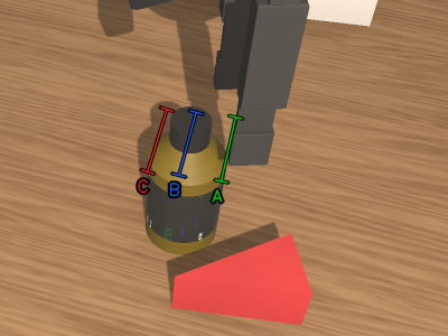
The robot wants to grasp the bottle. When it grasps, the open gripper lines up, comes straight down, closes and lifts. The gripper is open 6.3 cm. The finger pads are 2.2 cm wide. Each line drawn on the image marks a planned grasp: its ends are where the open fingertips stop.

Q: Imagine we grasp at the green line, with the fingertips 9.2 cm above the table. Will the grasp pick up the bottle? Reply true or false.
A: false
